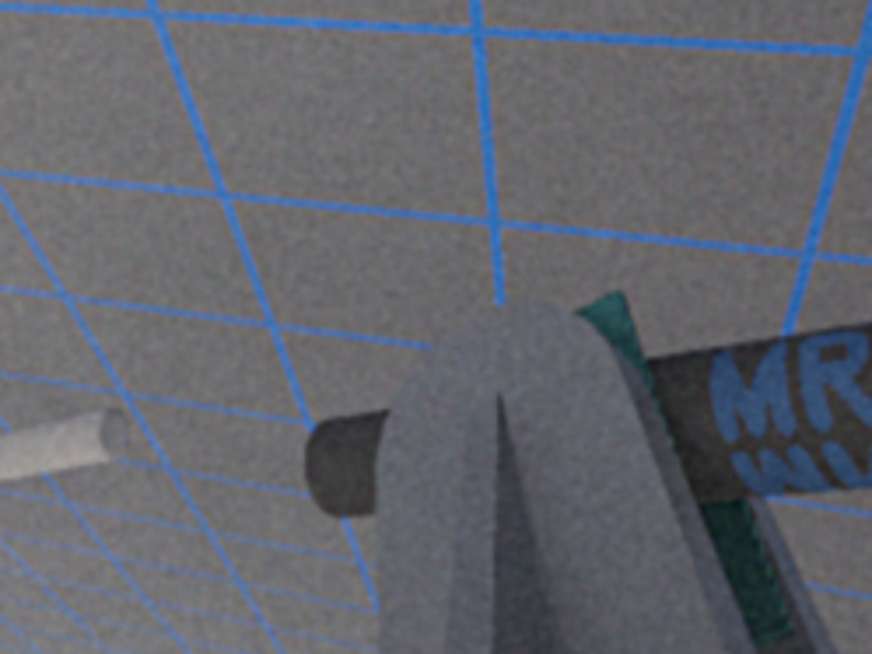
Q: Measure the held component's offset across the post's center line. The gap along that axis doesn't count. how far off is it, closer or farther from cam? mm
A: farther, 8.6 mm
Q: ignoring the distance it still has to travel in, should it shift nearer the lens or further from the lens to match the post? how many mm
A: nearer the lens, 8.6 mm
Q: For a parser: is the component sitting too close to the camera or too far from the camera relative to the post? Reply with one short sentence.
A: It is too far from the camera.
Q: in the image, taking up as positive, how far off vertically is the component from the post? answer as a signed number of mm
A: -7.1 mm
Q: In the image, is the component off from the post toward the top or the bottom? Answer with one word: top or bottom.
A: bottom
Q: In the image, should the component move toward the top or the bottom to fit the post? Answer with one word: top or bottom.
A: top
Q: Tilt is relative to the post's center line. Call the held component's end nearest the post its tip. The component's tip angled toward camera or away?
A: toward
